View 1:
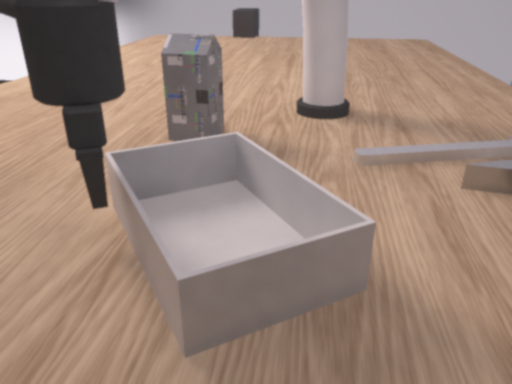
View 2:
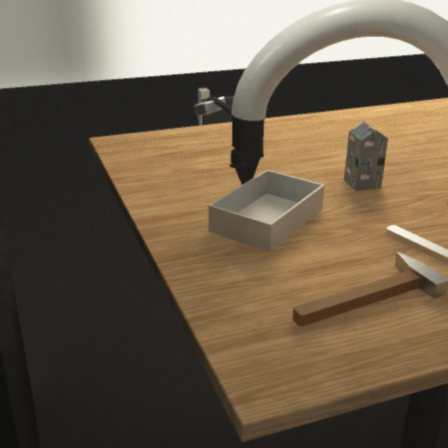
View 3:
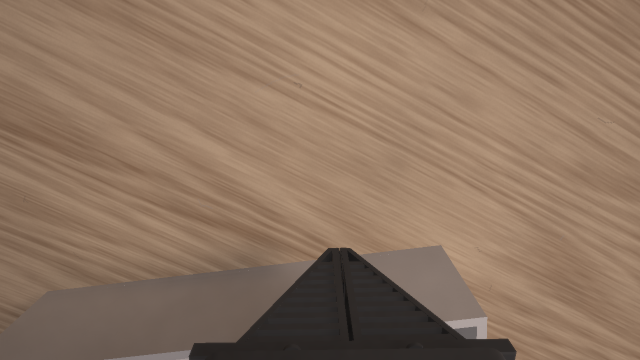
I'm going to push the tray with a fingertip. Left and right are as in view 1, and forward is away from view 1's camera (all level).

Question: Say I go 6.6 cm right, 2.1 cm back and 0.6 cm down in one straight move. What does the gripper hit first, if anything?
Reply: The tray
